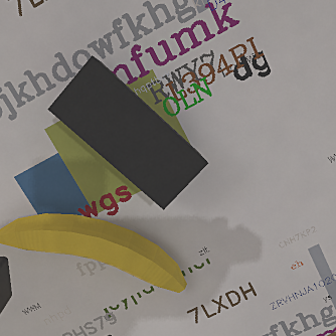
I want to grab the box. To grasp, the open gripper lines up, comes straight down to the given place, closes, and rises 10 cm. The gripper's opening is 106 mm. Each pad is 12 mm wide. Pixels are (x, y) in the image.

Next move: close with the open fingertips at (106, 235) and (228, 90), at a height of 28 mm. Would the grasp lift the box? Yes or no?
Yes
